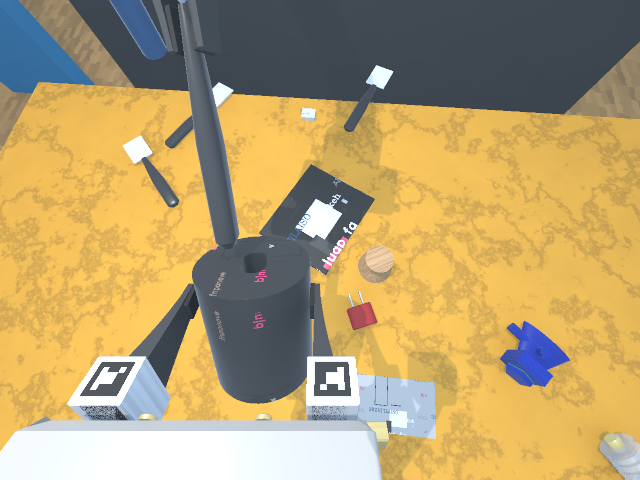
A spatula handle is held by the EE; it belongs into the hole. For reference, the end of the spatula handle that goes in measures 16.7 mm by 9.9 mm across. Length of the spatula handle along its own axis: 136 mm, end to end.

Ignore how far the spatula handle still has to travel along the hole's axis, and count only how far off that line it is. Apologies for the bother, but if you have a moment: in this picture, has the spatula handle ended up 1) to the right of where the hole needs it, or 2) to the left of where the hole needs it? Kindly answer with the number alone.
2
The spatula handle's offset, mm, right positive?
-10.8 mm
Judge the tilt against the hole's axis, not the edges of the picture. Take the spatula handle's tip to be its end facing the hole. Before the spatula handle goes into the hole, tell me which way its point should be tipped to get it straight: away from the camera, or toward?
Away
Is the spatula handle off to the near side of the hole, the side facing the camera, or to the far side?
far
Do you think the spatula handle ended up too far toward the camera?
No
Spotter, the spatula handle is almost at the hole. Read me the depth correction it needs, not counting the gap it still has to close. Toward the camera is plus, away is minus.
+6.2 mm
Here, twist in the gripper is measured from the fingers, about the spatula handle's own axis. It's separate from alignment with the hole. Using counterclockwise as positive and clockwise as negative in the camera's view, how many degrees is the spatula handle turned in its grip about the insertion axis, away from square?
+22°
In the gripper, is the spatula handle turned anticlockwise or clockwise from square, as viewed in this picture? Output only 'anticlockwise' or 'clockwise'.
anticlockwise
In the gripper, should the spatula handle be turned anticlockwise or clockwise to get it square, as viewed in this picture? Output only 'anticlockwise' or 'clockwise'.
clockwise
